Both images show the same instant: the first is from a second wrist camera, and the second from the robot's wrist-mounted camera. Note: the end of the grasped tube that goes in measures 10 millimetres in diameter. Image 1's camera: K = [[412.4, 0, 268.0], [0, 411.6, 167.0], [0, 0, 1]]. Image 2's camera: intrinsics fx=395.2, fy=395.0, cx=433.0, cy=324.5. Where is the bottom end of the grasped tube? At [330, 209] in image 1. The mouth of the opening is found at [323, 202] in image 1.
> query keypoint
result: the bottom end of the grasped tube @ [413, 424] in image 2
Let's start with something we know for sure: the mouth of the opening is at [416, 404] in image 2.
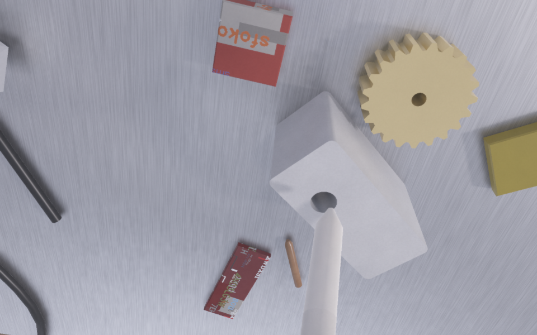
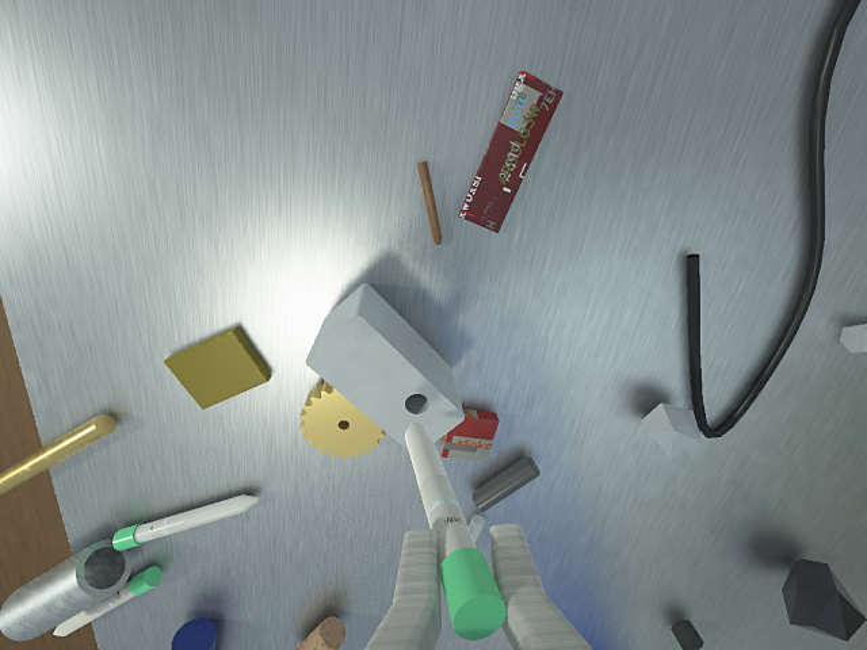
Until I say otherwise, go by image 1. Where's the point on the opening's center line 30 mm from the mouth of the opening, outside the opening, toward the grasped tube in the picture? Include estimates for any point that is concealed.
[327, 256]
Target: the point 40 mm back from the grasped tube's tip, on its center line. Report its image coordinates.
[320, 304]
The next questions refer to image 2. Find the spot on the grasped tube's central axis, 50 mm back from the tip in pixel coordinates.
[439, 499]
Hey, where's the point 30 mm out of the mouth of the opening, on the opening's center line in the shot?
[420, 448]
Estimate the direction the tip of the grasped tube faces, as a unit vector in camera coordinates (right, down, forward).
[-0.21, -0.23, 0.95]
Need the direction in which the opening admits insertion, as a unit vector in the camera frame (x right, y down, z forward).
[-0.09, -0.38, 0.92]
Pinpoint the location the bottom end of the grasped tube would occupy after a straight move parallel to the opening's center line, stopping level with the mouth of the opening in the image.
[412, 411]
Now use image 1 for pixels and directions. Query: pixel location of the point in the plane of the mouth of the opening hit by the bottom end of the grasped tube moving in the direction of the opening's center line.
[329, 194]
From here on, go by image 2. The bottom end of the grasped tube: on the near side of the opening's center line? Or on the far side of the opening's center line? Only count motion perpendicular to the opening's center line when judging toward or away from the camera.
far side
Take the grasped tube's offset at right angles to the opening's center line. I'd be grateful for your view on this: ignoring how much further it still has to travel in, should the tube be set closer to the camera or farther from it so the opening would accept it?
closer
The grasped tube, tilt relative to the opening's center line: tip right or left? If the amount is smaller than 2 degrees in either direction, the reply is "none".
left
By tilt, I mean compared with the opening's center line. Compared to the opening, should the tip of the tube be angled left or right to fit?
Right.
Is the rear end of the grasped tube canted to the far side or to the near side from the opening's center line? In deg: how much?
near side, 8 degrees
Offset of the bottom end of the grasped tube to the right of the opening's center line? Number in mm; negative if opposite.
-2
